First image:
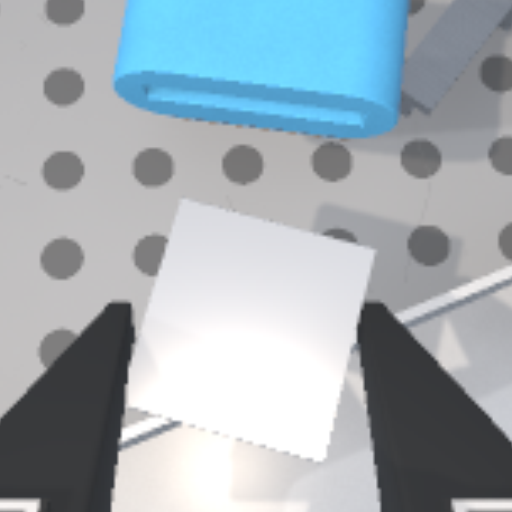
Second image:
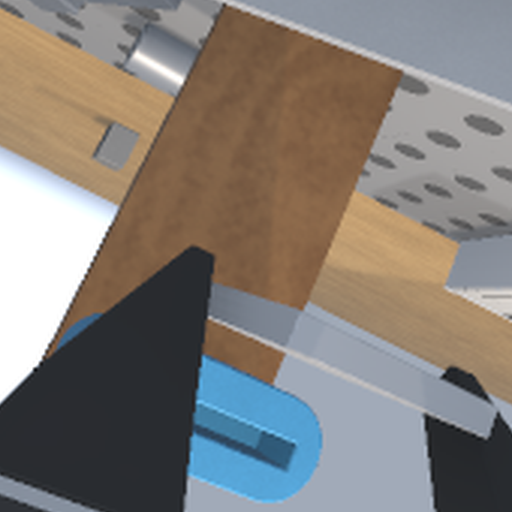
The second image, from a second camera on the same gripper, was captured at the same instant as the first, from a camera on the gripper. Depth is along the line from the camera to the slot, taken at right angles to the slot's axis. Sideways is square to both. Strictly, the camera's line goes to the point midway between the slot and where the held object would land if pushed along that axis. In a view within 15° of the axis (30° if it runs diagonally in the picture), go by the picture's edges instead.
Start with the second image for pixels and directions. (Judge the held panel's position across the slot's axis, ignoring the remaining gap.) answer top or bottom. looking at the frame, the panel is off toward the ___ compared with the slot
top
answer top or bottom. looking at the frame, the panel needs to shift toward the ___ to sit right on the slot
bottom
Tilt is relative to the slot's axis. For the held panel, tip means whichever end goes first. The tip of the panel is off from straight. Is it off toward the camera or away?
toward
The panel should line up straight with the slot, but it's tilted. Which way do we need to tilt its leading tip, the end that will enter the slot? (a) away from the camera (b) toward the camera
a
